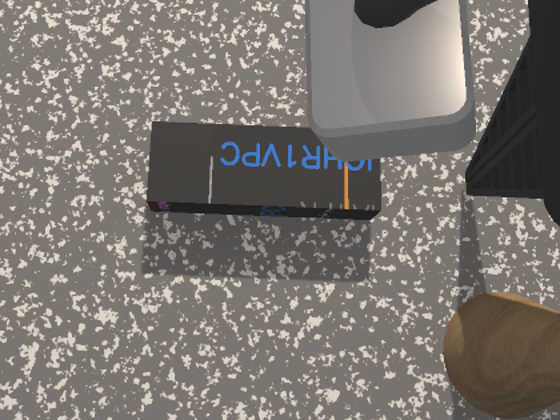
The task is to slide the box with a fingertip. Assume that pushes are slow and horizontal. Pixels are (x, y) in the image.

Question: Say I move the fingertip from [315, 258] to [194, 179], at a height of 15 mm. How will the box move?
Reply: It slides, and turns clockwise by about 15° (seen from above).
